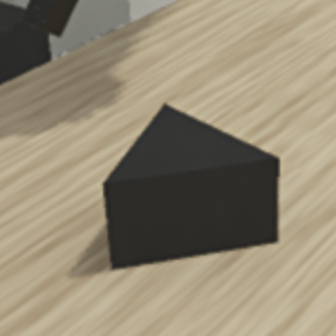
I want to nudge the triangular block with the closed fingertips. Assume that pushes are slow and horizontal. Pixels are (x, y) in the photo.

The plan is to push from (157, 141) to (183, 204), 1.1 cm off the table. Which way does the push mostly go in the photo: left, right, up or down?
down

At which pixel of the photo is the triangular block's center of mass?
(184, 188)

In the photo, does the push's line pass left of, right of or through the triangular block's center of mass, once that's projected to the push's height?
Through it

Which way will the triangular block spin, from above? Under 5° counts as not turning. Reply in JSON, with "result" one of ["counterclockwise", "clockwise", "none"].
{"result": "none"}
